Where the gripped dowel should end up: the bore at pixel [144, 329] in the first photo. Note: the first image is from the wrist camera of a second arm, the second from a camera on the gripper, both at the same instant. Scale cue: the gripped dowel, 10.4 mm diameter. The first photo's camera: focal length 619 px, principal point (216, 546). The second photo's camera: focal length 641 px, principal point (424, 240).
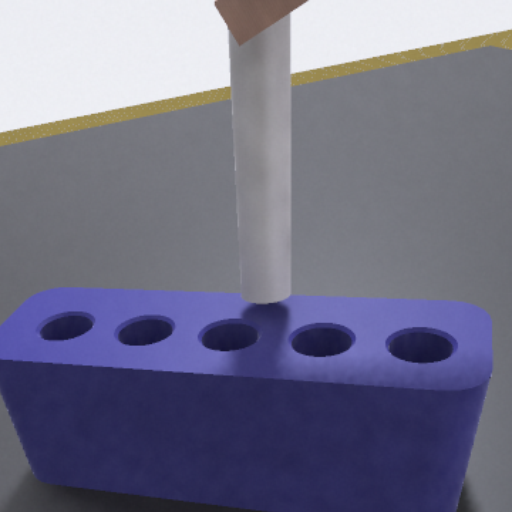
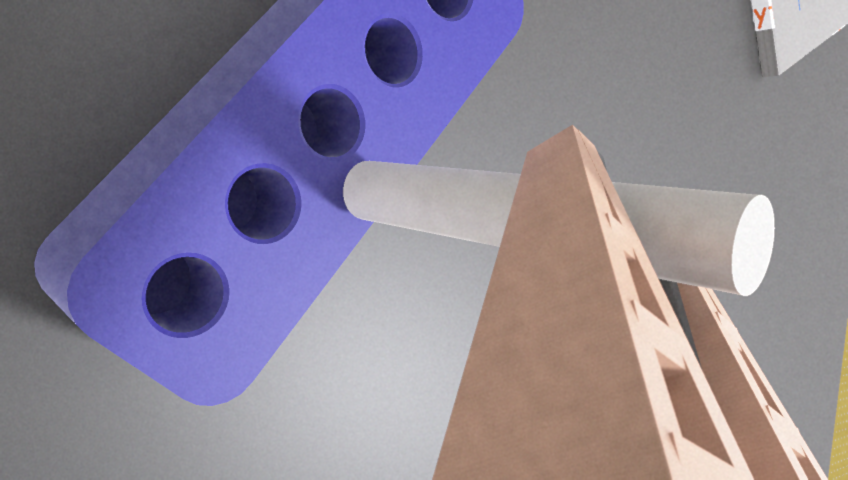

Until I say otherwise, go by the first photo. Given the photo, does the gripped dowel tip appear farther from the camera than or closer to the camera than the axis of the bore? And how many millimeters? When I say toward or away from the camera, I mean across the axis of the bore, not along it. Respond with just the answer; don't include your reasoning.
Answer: Farther, 2.9 mm

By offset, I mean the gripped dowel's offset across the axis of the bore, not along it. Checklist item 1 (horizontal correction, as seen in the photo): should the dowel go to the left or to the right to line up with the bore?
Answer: Left

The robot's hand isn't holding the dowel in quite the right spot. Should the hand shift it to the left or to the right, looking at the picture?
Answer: It should shift it to the left.

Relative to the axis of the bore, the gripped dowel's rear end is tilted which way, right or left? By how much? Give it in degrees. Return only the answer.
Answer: Right, 1.4 deg

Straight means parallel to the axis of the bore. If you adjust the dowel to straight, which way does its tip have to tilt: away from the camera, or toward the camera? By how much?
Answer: Away from the camera, 5.9 degrees

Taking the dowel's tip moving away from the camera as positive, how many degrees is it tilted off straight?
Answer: -5.9°

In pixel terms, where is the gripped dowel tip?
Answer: (265, 294)

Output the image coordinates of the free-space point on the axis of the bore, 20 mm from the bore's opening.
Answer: (125, 230)

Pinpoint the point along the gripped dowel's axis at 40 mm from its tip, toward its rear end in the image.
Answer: (259, 53)

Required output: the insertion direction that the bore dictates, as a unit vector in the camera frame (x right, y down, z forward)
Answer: [0.10, 0.68, 0.73]

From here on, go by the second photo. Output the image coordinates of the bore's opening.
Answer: (394, 50)

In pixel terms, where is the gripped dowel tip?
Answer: (367, 190)

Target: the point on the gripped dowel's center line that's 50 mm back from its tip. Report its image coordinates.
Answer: (622, 226)

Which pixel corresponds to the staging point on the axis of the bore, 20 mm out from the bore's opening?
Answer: (466, 32)

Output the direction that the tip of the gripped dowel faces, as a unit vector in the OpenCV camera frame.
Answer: [-0.67, -0.14, 0.73]

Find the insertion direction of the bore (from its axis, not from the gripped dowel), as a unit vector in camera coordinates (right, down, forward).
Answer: [-0.61, -0.09, 0.79]

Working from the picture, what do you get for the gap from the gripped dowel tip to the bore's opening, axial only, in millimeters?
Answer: 3.0 mm

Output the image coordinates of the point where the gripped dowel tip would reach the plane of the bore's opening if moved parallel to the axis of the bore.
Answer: (358, 189)

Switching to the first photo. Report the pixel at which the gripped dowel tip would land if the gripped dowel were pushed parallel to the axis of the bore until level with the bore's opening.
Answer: (266, 308)

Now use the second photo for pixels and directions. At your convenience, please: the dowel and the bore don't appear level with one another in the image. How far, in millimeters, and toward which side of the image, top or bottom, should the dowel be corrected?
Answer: Toward the top, 23.9 mm

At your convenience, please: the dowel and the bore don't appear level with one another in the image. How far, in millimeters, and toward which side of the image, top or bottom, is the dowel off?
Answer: Toward the bottom, 23.9 mm
